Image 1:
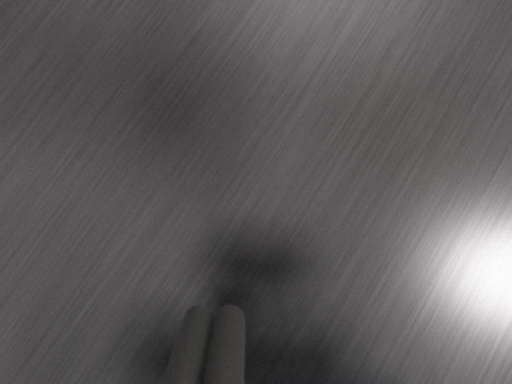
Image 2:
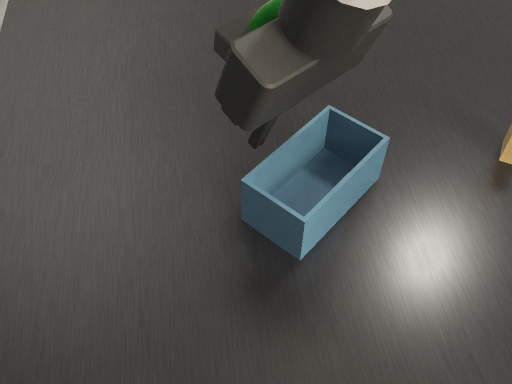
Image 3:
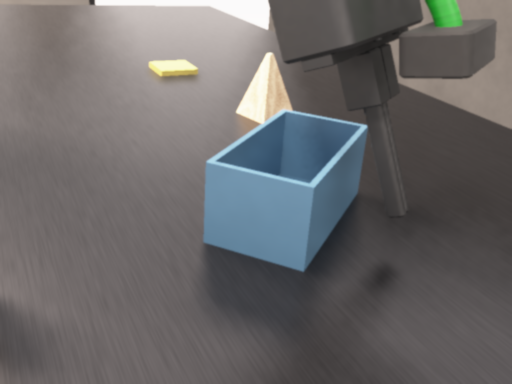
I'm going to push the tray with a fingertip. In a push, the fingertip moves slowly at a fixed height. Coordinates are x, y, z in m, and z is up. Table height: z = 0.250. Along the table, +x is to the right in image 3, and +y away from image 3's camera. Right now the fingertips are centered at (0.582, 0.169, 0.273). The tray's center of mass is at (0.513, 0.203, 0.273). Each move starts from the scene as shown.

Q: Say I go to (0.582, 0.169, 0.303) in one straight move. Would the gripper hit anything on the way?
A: No.

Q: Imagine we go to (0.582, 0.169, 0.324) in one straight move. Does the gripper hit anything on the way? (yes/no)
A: no

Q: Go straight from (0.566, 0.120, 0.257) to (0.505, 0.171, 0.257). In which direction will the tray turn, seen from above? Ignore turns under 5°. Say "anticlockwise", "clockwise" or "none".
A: clockwise
